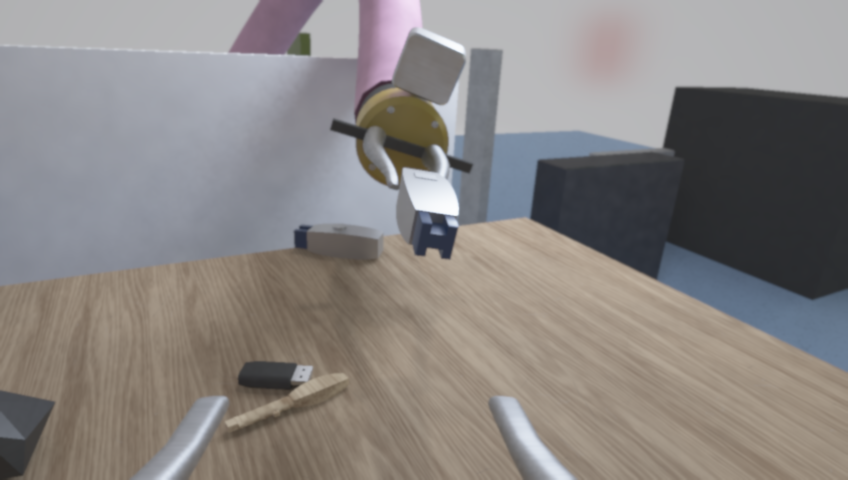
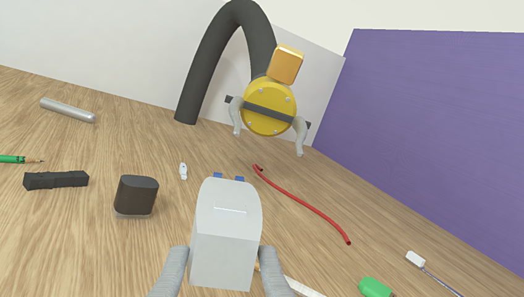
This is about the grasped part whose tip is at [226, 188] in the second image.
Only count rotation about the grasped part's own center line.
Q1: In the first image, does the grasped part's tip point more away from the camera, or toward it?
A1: toward
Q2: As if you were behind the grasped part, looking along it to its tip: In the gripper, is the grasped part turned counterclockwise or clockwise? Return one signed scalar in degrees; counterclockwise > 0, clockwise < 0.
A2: -8
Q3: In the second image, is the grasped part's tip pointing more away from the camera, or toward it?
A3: away
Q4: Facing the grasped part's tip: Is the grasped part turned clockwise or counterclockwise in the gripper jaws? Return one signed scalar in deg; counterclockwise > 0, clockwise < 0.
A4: 8
